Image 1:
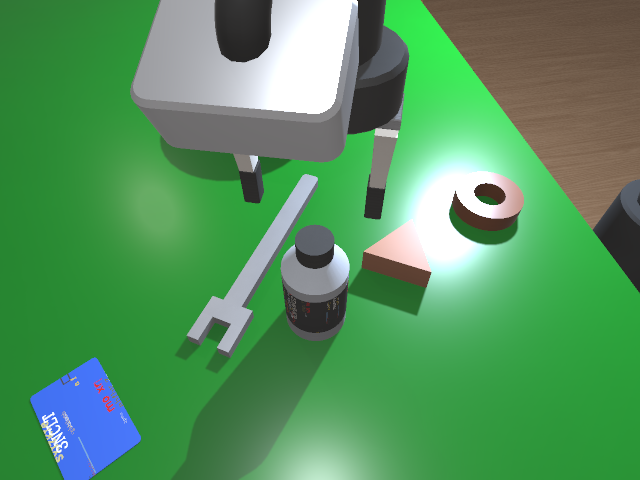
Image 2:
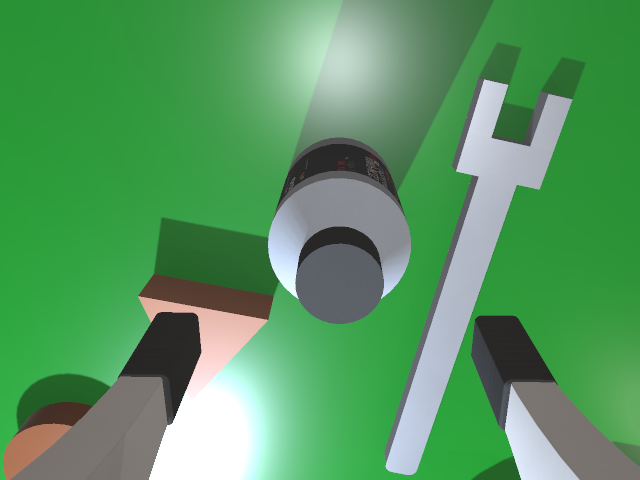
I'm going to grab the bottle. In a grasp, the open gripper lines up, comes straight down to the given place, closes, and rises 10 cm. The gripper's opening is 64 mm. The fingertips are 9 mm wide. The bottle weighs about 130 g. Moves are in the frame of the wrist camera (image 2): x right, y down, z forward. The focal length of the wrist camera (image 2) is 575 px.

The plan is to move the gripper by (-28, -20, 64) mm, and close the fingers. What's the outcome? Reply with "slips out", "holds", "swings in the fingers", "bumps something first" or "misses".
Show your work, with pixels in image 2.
Open fingertips: (158, 246) and (342, 247)
Their height above the table: 85 mm
Way in: a finger hits the bottle at (373, 258).
Answer: bumps something first

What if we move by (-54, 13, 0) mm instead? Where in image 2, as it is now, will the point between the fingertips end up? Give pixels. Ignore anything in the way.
(107, 390)

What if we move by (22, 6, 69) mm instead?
(392, 320)

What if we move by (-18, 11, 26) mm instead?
(269, 361)
